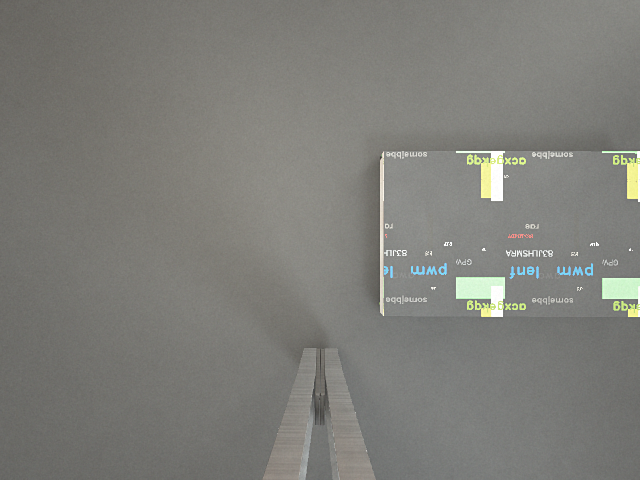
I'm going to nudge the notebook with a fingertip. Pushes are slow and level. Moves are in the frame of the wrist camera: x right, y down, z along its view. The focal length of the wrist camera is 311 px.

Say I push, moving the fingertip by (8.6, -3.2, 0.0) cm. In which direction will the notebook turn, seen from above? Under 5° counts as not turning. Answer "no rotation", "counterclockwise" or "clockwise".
no rotation
